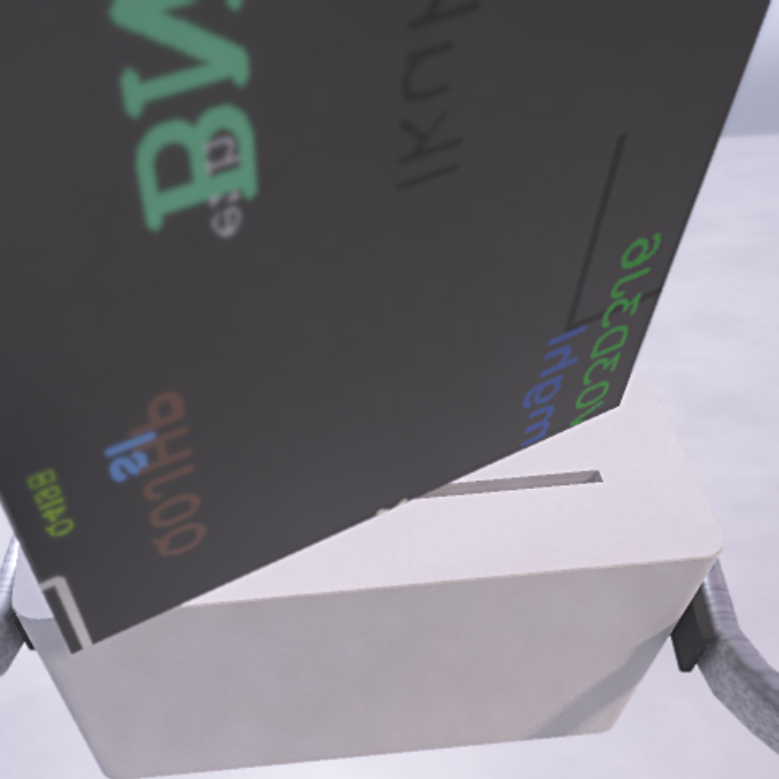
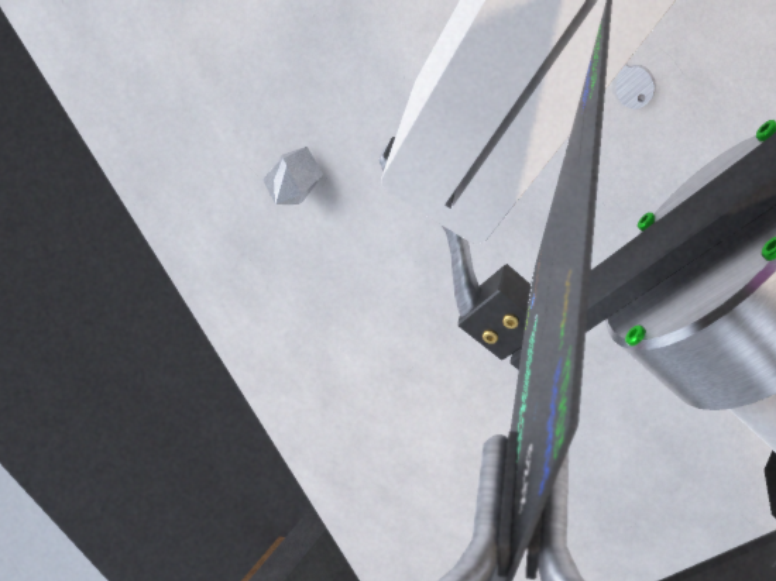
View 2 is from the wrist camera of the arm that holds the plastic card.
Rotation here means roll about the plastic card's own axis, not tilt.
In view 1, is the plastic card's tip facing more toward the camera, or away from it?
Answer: Away
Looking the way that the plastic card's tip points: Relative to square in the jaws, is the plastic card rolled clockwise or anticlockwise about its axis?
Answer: Clockwise
